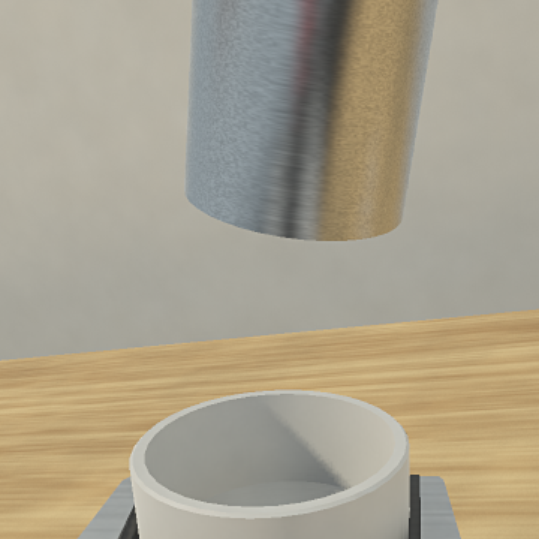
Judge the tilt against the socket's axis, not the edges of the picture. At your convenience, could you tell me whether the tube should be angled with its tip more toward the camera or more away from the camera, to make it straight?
Toward
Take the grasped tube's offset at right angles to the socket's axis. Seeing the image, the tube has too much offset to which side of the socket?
The right
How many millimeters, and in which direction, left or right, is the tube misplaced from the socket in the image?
5.1 mm, right
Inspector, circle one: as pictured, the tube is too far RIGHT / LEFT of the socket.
Right
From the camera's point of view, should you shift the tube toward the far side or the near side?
The near side
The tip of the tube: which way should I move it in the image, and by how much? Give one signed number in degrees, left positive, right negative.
-8°
